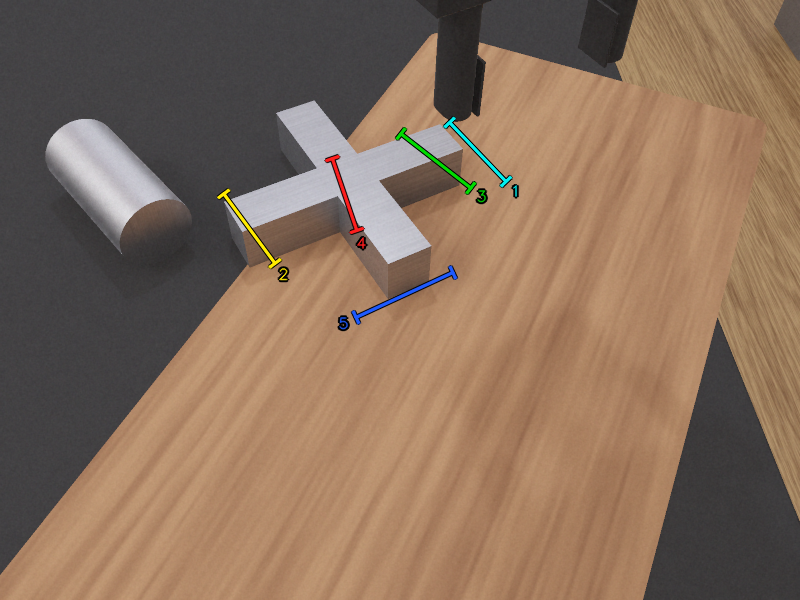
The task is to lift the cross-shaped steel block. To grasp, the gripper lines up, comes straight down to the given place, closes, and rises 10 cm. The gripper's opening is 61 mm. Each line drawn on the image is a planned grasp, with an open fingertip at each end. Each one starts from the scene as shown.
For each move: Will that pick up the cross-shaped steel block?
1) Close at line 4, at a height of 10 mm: No
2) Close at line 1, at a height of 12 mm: No
